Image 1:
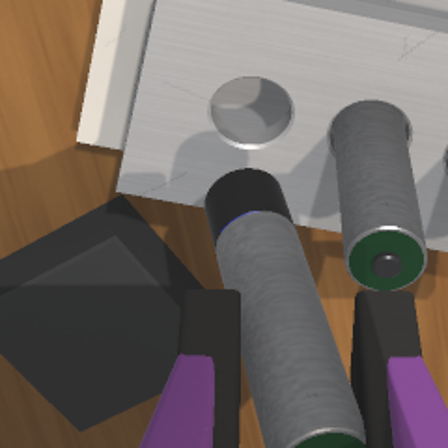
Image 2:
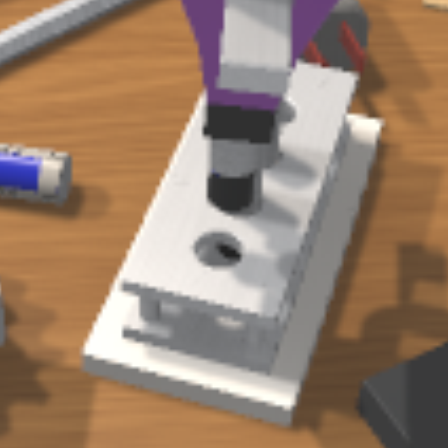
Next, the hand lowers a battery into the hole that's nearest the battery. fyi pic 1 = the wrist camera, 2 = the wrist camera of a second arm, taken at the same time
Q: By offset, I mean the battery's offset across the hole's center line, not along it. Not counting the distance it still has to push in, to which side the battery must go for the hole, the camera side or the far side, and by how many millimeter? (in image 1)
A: To the camera side, 1.9 mm.
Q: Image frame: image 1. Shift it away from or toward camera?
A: Toward
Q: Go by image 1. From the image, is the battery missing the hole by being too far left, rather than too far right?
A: Yes
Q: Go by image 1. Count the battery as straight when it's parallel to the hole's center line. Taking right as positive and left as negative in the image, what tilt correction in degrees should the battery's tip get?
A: 12°
